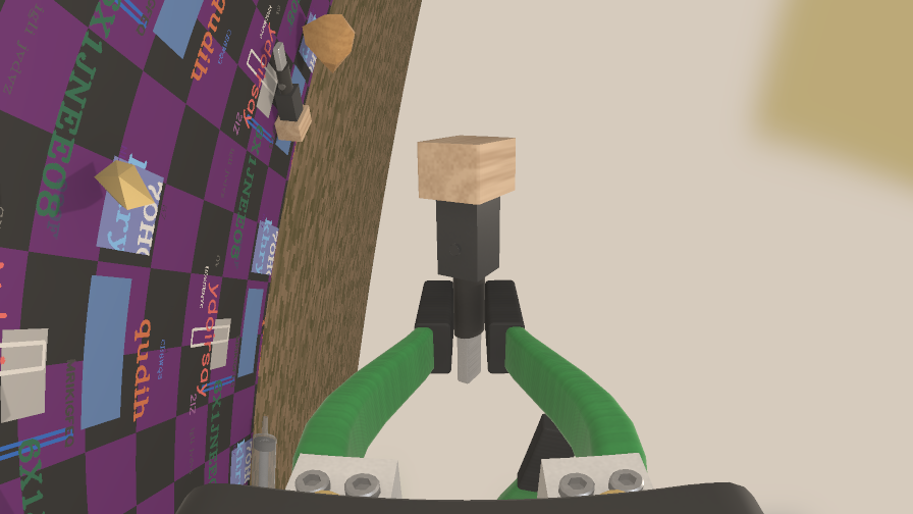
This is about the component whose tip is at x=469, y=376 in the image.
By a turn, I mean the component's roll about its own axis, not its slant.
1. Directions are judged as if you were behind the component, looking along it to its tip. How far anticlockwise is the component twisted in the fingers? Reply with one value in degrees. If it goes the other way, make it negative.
-30
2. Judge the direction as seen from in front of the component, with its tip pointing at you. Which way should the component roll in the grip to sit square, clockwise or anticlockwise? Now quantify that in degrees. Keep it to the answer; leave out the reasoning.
30° clockwise
